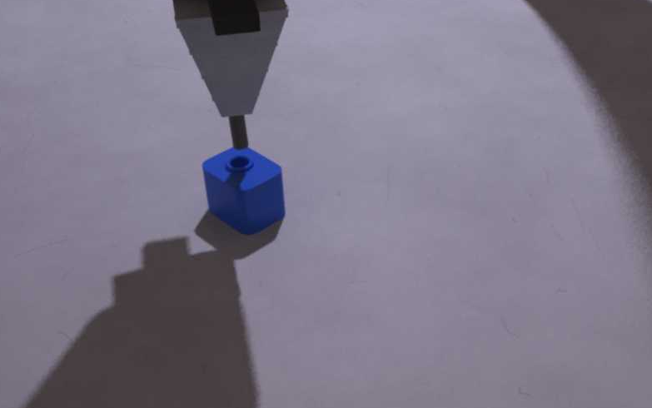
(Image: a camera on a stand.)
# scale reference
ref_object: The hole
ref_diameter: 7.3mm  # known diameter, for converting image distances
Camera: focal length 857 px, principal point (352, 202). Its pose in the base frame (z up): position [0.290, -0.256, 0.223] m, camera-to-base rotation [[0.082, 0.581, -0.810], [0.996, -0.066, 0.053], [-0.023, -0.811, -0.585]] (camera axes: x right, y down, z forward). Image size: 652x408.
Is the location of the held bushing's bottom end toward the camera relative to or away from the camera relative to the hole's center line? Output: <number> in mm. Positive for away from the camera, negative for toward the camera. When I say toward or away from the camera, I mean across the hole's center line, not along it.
-0.8
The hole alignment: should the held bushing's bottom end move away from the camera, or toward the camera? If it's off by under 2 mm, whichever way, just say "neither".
neither
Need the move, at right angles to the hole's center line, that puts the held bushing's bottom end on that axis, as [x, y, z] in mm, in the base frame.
[-0.7, -1.4, 0.0]
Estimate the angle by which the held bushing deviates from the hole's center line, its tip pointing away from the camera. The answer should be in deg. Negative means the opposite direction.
0
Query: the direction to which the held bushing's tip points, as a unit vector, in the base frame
[-0.01, 0.03, -1.00]
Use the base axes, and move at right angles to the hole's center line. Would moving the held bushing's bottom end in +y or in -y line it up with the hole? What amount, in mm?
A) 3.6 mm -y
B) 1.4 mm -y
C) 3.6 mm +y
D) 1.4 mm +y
B
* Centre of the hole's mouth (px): (239, 161)
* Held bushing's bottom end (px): (240, 145)
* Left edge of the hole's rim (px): (230, 162)
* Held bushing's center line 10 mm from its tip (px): (237, 123)
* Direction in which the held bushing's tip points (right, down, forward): [0.05, 0.81, 0.59]
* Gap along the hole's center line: 7.8 mm
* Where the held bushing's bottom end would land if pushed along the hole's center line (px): (242, 162)
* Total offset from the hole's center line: 1.5 mm
